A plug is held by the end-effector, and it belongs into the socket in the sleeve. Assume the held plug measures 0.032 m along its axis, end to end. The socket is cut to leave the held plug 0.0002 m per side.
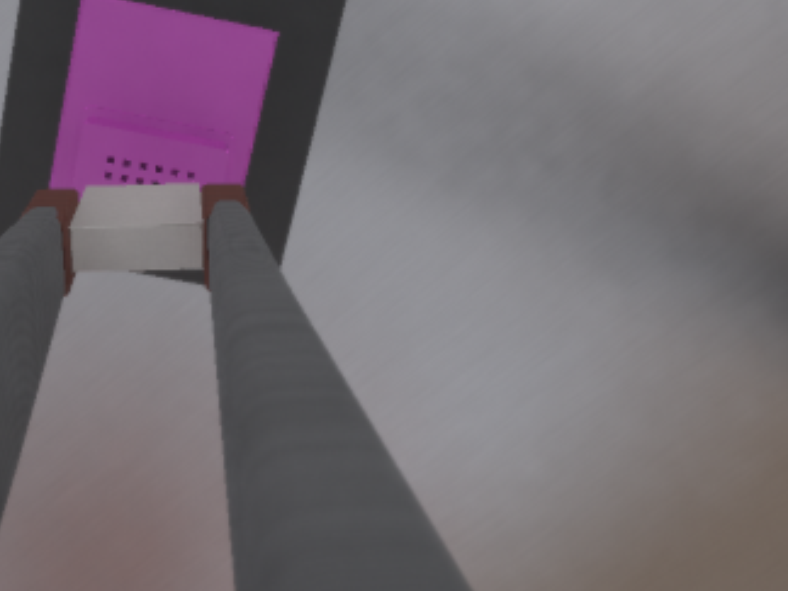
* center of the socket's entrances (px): (149, 175)
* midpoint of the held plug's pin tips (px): (145, 195)
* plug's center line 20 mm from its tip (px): (140, 226)
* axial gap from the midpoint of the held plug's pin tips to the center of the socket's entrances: 10.0 mm
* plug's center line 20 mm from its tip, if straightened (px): (138, 229)
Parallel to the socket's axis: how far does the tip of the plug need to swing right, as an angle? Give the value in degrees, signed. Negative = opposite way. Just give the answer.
+1
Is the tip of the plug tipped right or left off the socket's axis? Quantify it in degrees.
1° left
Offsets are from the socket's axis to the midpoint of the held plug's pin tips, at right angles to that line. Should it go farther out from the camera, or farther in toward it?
Farther in toward the camera, 1.2 mm.
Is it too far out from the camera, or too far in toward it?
Too far out from the camera, 1.2 mm.
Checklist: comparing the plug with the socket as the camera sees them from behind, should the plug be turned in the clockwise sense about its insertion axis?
Yes
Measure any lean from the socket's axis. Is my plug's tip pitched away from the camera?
Yes.
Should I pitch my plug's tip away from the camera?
No.
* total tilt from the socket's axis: 2°
